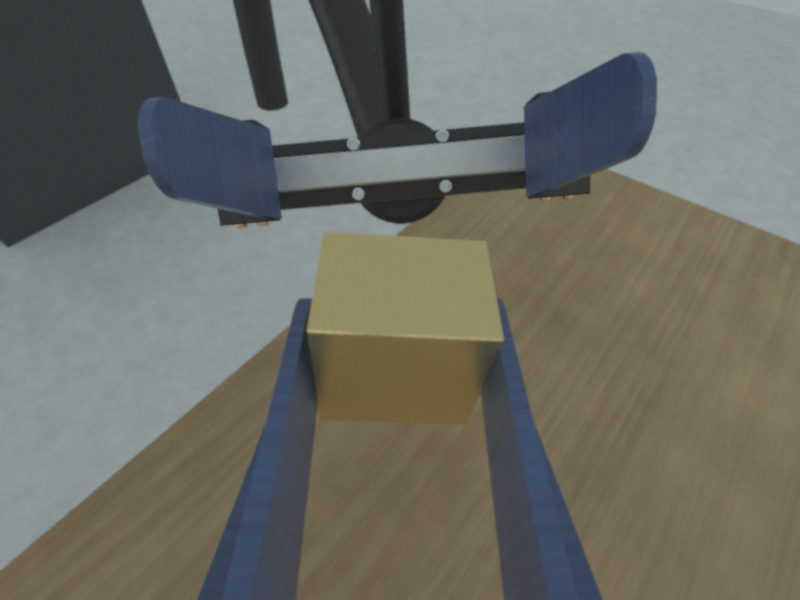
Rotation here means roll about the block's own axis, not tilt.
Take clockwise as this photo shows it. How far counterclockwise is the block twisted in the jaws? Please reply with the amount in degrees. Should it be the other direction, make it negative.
-4
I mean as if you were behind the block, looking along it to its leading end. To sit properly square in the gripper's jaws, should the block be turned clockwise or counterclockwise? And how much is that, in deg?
4° counterclockwise
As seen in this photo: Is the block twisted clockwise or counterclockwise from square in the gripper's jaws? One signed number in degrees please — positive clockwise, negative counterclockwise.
4
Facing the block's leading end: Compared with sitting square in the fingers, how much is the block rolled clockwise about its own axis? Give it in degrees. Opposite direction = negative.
-4
